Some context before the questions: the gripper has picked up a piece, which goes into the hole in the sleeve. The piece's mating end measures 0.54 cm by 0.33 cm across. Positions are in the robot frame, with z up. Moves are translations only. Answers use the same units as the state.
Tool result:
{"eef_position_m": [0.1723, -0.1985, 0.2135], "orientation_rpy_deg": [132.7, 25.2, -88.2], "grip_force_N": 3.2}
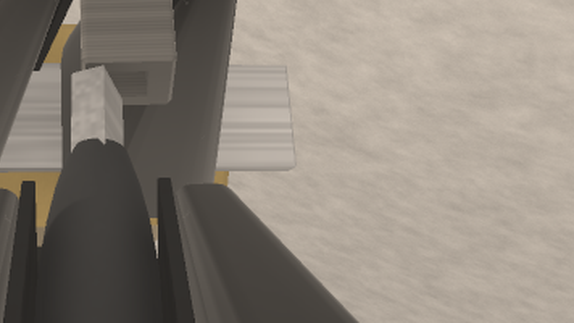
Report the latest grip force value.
3.2 N
